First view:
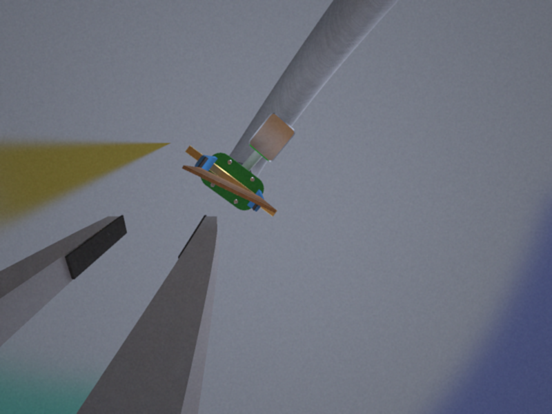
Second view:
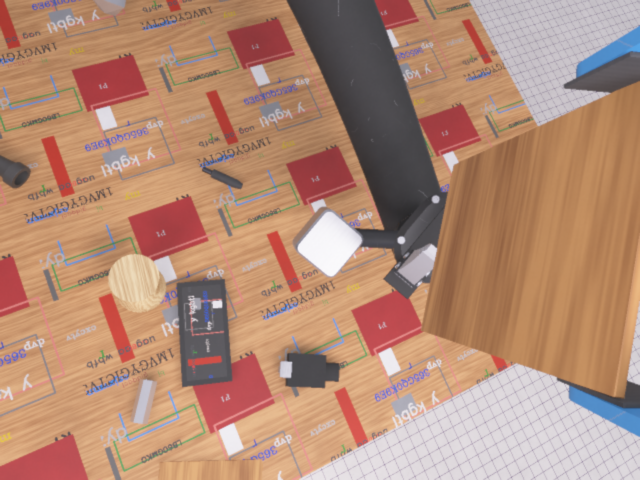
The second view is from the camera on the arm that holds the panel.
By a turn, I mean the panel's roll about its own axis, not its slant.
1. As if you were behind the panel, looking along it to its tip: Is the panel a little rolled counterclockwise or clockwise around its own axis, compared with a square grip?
Clockwise
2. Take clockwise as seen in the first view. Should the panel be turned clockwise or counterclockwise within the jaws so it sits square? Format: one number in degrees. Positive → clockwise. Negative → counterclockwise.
11
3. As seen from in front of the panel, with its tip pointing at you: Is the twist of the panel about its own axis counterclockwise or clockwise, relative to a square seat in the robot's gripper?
Counterclockwise
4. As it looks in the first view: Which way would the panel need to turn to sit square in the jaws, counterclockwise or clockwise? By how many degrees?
11° clockwise
